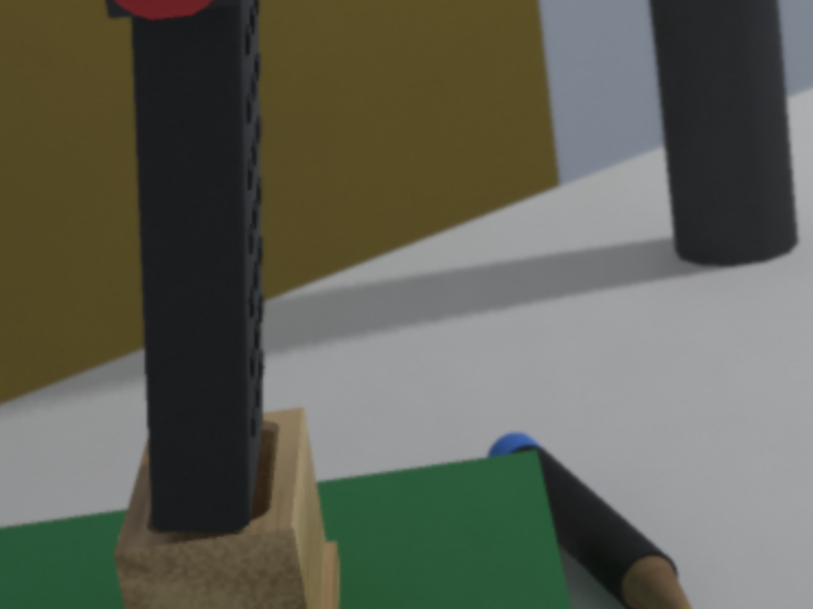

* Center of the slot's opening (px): (216, 473)
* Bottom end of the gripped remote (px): (210, 472)
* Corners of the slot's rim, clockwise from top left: (175, 435), (274, 421), (262, 517), (151, 533)
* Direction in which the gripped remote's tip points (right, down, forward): [-0.06, 0.92, 0.38]
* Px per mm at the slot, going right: 5.3
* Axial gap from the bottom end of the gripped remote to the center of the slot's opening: 3.6 mm
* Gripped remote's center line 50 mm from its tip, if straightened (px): (165, 220)
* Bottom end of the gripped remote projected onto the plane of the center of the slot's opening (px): (213, 490)

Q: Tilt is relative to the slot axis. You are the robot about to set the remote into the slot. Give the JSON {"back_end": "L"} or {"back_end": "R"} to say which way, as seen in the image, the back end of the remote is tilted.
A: {"back_end": "R"}

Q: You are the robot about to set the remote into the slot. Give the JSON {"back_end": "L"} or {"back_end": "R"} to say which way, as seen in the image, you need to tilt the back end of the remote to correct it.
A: {"back_end": "L"}

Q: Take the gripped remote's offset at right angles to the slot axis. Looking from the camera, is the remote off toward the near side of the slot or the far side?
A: Near side

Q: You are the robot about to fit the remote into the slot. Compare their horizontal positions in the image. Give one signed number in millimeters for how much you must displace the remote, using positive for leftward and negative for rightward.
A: -1.1 mm

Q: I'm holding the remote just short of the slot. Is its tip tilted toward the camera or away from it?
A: Away from the camera.

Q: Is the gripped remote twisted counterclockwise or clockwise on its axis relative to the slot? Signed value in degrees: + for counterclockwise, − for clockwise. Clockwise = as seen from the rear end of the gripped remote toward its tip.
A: -1

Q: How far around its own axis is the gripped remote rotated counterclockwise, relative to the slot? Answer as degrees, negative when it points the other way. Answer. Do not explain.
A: -1
